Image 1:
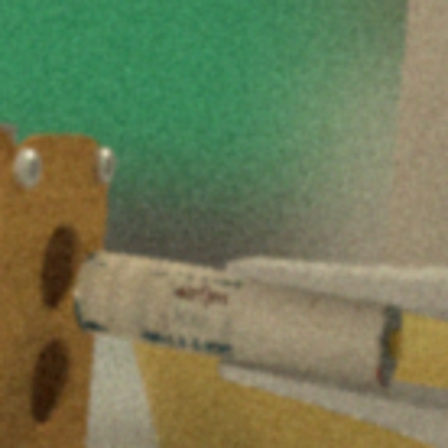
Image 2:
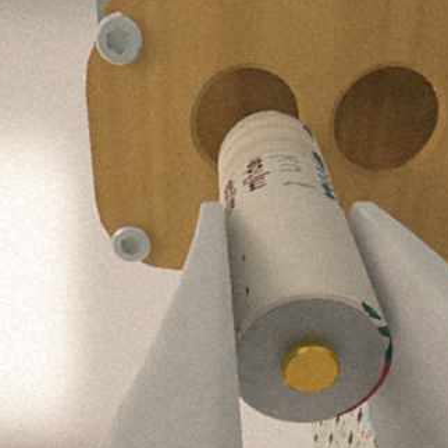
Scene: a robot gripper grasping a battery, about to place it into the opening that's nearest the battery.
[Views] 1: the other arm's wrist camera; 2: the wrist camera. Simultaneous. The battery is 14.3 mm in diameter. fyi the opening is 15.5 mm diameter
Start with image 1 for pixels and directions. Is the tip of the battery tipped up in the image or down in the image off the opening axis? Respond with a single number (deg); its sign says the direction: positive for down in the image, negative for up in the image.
0
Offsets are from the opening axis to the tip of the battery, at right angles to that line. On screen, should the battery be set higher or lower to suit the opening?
higher
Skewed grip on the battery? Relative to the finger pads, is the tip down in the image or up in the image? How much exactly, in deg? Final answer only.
0 degrees
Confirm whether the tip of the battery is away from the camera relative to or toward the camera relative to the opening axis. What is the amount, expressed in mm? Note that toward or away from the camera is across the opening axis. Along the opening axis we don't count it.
2.7 mm toward
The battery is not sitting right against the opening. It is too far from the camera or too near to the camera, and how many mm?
Too near to the camera, by 2.7 mm.
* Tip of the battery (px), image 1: (90, 291)
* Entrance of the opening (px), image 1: (62, 268)
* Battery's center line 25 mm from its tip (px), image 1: (232, 315)
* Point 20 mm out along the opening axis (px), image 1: (170, 286)
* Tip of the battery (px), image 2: (268, 160)
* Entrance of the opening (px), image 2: (247, 123)
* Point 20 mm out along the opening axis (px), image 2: (255, 172)
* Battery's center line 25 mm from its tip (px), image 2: (283, 237)
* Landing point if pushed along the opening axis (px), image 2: (264, 144)
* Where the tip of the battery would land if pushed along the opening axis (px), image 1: (53, 285)
